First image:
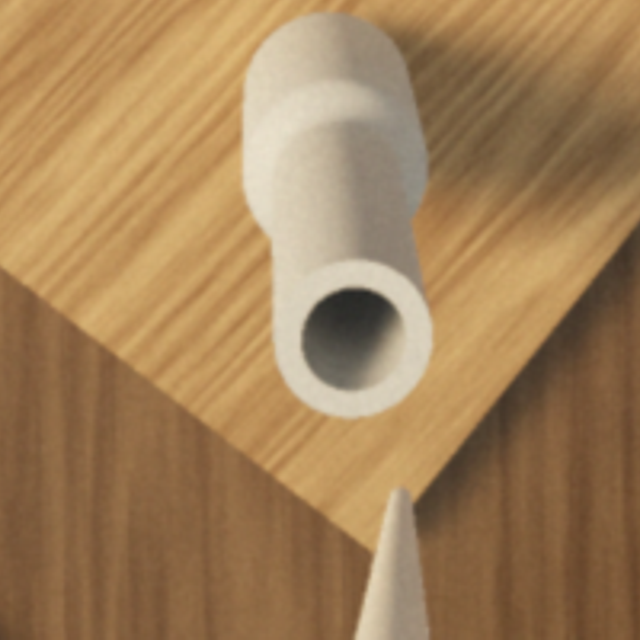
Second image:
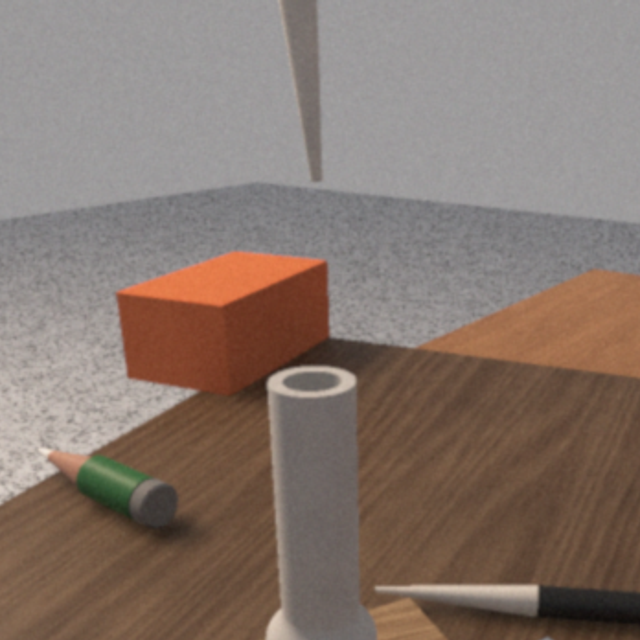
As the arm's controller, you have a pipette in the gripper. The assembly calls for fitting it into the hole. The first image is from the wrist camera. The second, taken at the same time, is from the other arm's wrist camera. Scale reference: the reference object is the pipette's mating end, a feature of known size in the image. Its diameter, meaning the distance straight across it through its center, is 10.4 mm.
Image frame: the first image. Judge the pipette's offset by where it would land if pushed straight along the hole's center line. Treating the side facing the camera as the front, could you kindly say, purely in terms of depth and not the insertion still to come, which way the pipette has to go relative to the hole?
Toward the front
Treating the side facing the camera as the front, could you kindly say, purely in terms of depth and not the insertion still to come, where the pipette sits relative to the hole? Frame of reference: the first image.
Behind it
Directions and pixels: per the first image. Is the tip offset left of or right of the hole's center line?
Right
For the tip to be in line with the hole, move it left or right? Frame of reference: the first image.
Left
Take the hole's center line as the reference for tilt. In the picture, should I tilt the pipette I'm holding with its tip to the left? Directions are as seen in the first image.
Yes
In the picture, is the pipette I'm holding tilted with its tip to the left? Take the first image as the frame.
No
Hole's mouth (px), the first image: x=353, y=339
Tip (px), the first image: x=400, y=497
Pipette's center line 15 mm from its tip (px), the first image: x=396, y=570
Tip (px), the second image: x=316, y=181
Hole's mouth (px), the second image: x=312, y=381
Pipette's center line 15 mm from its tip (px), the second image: x=307, y=92
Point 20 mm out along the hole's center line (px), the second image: x=308, y=284
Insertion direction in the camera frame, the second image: [0.00, 0.91, 0.41]
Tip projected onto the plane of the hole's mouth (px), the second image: x=323, y=384
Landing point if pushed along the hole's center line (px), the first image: x=380, y=345
